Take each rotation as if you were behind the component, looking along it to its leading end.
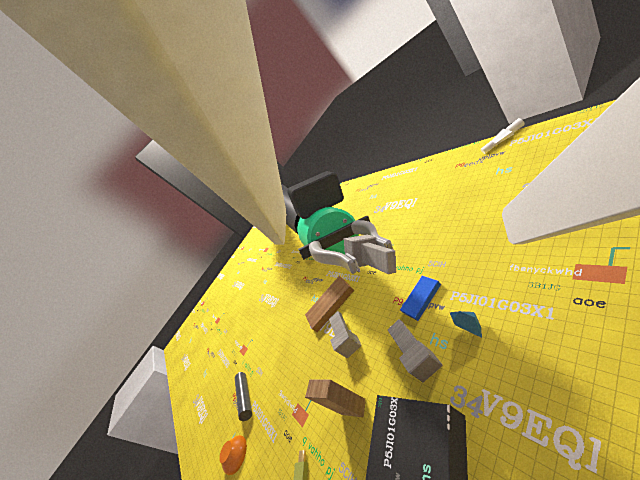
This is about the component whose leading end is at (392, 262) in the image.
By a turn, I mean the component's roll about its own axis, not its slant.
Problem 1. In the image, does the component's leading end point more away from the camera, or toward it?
toward
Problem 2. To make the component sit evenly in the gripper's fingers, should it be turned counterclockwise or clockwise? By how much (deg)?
clockwise, 18 degrees
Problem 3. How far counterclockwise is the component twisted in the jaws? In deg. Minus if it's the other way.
+18
